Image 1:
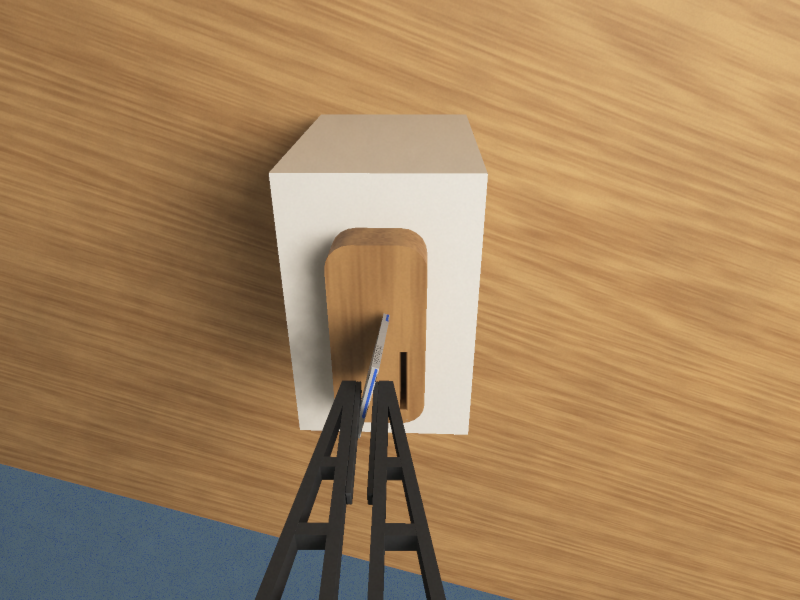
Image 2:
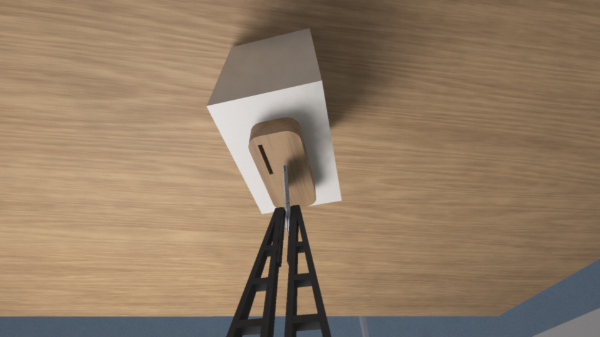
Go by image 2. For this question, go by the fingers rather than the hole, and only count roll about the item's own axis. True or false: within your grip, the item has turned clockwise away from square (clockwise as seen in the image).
True
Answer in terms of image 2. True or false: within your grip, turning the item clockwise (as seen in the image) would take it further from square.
True
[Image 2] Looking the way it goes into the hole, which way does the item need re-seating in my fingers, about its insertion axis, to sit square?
Counterclockwise
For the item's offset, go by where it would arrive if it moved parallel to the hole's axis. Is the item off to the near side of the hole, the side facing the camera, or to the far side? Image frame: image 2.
far
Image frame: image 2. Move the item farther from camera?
No
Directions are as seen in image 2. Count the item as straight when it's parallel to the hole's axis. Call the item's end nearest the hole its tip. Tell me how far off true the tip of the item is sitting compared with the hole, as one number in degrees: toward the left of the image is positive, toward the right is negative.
3°
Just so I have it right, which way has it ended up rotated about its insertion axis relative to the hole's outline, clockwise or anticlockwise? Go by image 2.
Clockwise
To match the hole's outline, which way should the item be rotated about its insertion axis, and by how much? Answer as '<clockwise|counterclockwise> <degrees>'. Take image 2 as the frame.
counterclockwise 14
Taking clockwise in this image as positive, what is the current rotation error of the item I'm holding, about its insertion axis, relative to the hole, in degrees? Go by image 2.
+14°
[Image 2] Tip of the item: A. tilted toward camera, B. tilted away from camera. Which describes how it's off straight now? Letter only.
A
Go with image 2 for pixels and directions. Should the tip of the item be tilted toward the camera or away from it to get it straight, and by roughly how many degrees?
Away from the camera, 3°
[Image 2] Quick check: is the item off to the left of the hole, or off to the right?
It's off to the right.
